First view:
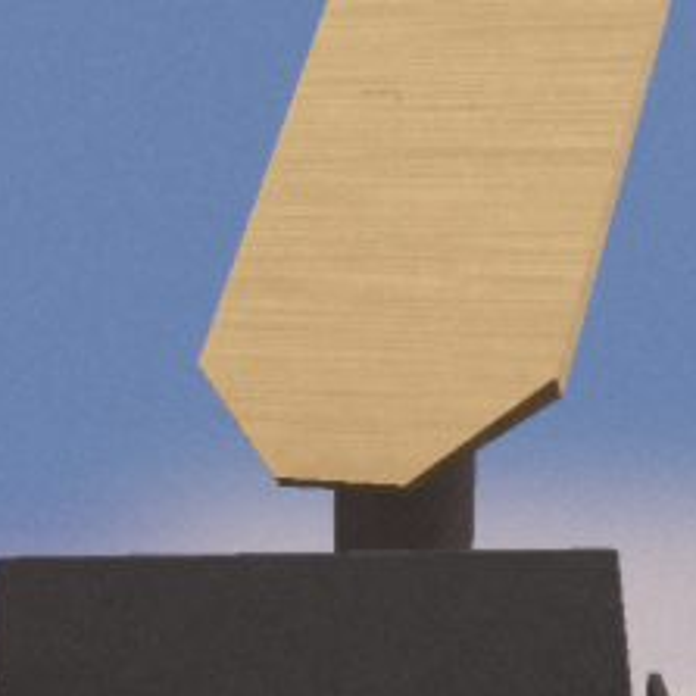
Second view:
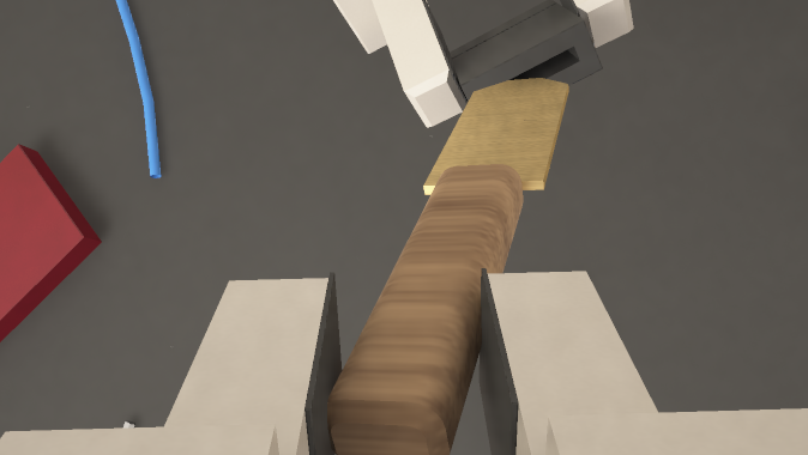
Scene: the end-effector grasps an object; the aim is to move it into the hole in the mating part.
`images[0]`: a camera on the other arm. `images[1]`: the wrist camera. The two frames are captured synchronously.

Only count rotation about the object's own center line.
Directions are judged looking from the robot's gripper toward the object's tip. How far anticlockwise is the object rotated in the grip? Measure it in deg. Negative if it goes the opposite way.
+8.7
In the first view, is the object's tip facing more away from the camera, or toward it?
Toward
